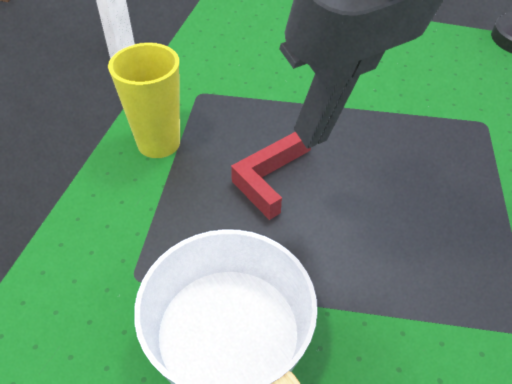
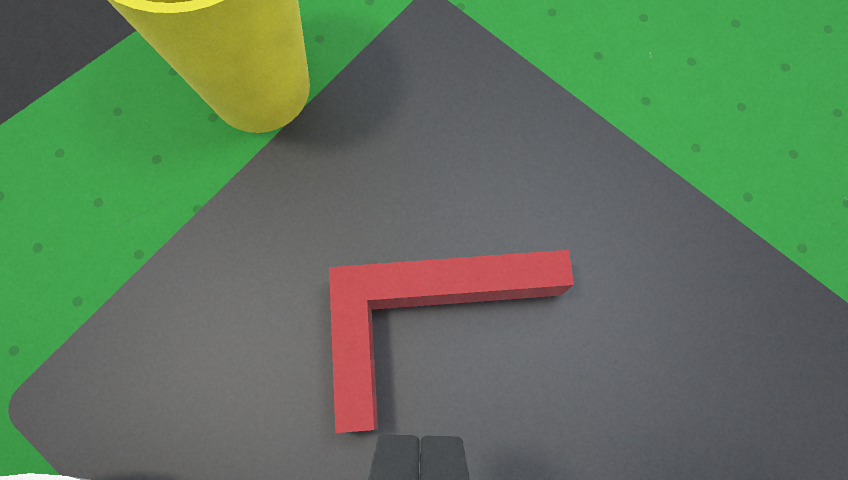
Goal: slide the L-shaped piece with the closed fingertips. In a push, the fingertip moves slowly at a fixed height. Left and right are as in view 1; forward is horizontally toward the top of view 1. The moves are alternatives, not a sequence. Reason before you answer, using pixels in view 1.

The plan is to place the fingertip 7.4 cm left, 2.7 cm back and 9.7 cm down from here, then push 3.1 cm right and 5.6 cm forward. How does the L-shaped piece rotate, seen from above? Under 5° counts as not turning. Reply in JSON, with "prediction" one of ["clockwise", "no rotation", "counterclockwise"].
Center of mass: (268, 169)
Path: (226, 227) to (257, 184)
Looking along the push, its line passes 0.1 cm left of the center of mass.
That leaves almost no lever to turn it.
Answer: {"prediction": "no rotation"}

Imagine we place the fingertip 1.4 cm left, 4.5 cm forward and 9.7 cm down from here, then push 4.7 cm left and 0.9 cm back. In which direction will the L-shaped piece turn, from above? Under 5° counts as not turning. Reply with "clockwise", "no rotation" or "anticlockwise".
Center of mass: (268, 169)
Path: (285, 173) to (241, 178)
Looking along the push, its line passes 0.6 cm left of the center of mass.
Pushing on the left turns it clockwise.
Answer: clockwise

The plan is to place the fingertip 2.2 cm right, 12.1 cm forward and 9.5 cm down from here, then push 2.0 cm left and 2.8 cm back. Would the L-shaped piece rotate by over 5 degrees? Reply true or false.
Center of mass: (268, 169)
Path: (314, 124) to (298, 140)
Looking along the push, its line passes 0.1 cm left of the center of mass.
That leaves almost no lever to turn it.
Answer: false
